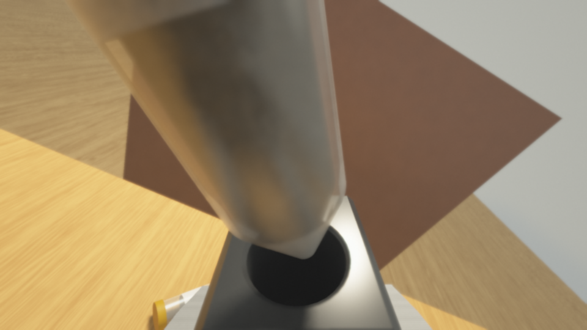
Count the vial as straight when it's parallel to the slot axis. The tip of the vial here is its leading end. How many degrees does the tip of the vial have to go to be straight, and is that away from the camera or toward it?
10°, toward the camera
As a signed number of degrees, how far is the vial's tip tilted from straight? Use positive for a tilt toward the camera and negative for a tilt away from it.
-10°
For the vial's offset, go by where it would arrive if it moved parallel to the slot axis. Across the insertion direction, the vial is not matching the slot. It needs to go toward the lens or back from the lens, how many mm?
Back from the lens, 1 mm.
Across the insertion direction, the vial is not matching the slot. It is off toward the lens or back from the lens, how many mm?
Toward the lens, 1 mm.
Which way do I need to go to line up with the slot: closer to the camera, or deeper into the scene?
Deeper into the scene.
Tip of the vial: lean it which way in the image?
Left
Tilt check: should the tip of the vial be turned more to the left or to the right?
left
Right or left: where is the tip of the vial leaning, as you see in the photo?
right
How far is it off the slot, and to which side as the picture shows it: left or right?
2 mm to the right
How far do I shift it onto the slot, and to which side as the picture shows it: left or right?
2 mm to the left
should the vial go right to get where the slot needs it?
no
